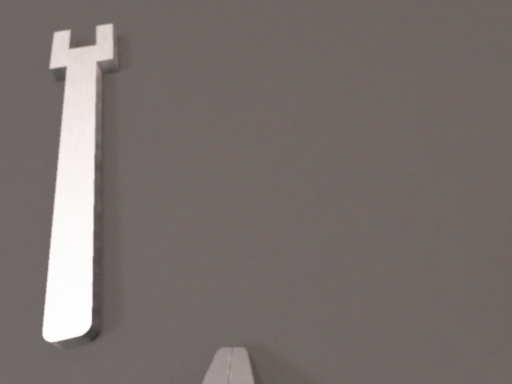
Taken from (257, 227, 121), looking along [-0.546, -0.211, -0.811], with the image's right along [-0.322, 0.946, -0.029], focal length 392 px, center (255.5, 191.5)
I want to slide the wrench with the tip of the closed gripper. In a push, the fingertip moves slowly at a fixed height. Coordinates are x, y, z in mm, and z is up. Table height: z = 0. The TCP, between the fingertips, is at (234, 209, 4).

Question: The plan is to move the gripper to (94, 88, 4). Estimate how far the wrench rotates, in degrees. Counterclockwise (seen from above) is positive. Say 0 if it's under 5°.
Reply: 0

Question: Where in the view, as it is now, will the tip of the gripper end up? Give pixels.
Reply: (116, 22)

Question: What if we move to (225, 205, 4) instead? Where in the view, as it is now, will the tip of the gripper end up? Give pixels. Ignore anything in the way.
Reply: (230, 320)
